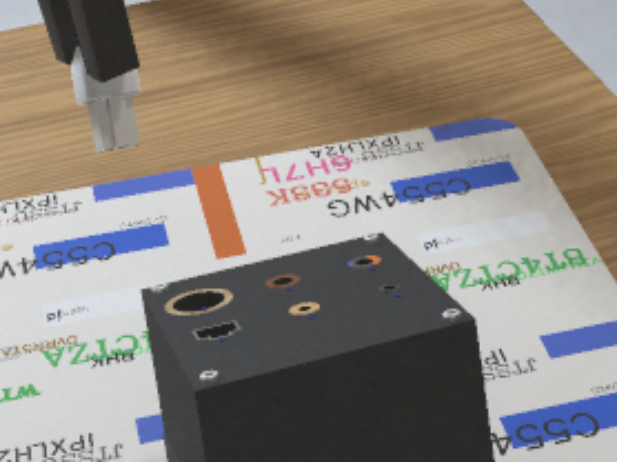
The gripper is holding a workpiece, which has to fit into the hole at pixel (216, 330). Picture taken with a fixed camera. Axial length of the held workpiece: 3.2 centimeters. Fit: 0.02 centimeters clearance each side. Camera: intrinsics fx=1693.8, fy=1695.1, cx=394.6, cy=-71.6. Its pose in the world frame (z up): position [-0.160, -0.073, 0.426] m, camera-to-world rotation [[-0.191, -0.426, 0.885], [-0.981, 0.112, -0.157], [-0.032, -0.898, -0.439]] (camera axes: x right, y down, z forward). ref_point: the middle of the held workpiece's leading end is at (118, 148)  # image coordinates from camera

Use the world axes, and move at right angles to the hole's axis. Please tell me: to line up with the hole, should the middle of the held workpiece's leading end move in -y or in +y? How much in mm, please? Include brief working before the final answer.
Move right ≈ 20.1 mm, along [0.02, -1.00, 0.04]
Move away from the camera ≈ 2.7 mm, along [0.95, 0.01, -0.31]
y: 20.1 × -1.0 + 2.7 × 0.01 = -20.1 mm
So: -y, 20.1 mm

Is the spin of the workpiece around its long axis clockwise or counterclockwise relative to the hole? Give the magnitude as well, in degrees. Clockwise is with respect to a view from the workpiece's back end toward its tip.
counterclockwise, 15 degrees

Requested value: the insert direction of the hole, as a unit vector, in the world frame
[-0.31, -0.05, -0.95]

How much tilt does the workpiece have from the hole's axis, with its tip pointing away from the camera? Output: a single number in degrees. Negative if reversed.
-17

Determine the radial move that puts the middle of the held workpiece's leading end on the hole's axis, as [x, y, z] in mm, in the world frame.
[3.1, -20.1, 0.0]

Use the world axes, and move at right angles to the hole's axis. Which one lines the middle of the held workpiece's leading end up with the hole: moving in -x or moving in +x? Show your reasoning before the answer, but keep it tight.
Move right ≈ 20.1 mm, along [0.02, -1.00, 0.04]
Move away from the camera ≈ 2.7 mm, along [0.95, 0.01, -0.31]
x: 20.1 × 0.02 + 2.7 × 0.95 = 3.0 mm
So: +x

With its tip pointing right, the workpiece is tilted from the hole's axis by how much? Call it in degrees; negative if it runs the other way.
1

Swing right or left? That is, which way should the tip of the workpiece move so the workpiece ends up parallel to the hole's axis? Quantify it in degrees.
left, 1 degree

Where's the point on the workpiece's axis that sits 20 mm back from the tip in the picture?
(106, 82)

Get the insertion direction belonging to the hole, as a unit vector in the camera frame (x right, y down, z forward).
[0.13, 0.98, 0.15]

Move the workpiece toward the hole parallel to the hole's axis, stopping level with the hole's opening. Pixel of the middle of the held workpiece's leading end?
(151, 346)

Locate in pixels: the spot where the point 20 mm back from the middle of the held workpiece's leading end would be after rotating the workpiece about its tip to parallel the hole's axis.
(107, 83)
